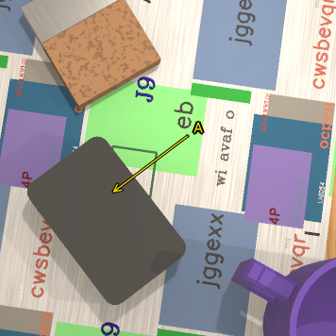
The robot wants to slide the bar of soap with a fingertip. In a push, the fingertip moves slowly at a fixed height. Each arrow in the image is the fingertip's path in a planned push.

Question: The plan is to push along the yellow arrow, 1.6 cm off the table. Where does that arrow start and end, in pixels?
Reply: From (187, 135) to (113, 191)

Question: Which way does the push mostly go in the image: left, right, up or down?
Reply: left

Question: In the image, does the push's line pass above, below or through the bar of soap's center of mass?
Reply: Above it

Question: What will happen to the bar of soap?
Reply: It slides, and turns counterclockwise by about 15° (seen from above).
